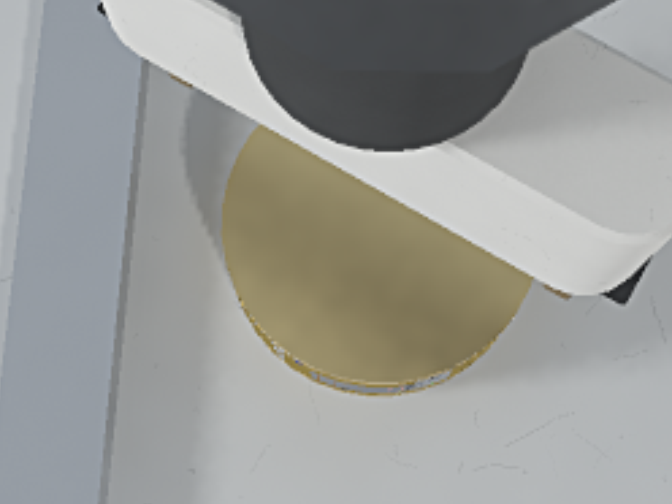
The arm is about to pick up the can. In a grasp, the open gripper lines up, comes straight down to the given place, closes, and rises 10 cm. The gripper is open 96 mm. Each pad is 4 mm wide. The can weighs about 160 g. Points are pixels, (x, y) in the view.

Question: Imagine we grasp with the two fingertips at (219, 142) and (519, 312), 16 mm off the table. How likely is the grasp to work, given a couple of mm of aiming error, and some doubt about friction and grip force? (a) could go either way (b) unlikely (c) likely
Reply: a
